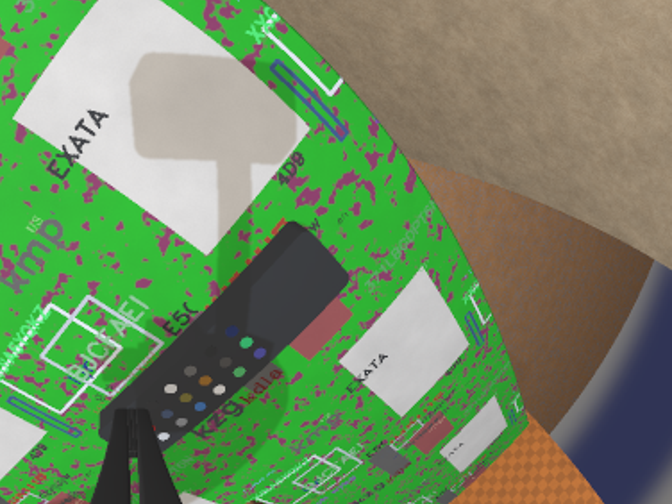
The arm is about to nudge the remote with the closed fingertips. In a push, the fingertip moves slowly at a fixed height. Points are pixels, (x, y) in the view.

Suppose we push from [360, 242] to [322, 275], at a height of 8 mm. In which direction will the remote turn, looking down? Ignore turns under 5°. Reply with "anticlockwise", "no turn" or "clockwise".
no turn
